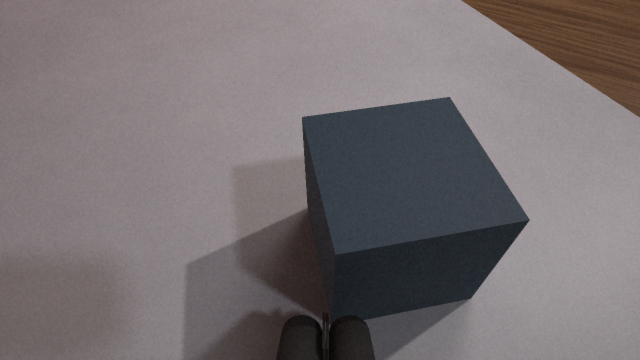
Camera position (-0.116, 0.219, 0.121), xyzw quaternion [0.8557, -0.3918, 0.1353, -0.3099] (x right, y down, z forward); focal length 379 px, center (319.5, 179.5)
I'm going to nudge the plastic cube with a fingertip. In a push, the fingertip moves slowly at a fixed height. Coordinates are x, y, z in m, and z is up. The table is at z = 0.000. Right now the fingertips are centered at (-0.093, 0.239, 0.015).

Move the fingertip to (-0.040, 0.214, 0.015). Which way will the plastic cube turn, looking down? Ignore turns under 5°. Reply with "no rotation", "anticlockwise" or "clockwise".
anticlockwise
